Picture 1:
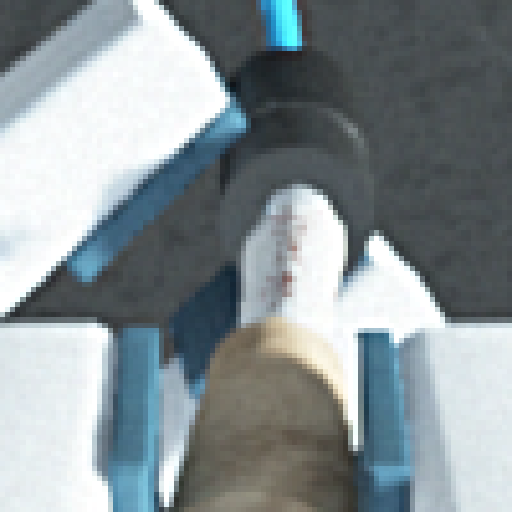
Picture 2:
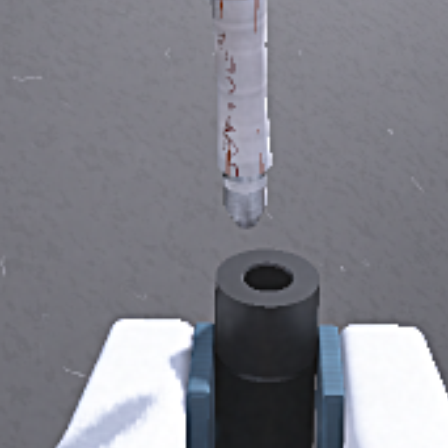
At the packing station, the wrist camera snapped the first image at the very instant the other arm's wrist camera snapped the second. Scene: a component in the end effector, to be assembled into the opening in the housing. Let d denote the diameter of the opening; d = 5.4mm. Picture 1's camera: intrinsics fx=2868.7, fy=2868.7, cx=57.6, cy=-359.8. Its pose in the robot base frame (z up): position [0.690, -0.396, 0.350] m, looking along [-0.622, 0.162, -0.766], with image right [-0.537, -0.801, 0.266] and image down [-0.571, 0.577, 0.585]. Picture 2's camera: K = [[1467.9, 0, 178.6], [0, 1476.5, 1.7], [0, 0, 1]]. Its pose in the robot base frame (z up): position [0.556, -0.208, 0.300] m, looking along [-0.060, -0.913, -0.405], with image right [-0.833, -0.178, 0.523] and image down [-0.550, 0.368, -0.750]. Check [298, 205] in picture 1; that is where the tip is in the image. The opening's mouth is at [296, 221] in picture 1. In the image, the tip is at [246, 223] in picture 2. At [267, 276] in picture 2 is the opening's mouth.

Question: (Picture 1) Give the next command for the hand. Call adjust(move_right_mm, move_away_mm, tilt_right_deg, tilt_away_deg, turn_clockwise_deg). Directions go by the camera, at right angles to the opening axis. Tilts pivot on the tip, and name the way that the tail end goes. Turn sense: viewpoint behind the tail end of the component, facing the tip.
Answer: adjust(-0.2, 3.5, 4, 0, 0)
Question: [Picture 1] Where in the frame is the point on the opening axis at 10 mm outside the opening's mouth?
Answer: [299, 274]
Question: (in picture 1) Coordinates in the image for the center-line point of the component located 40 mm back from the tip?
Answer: [269, 459]
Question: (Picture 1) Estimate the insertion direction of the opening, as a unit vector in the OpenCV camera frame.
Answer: [0.06, -0.19, 0.98]
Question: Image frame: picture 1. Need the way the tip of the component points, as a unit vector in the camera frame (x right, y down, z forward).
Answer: [0.13, -0.19, 0.97]
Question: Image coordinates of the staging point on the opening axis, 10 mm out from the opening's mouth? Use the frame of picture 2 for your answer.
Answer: [269, 198]
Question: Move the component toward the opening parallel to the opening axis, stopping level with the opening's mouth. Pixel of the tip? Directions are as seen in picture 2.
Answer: [245, 264]
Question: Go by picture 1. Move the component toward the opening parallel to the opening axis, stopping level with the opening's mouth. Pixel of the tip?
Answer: [297, 177]
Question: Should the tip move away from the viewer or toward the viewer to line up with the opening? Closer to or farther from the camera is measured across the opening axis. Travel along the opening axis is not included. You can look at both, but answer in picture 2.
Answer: Toward
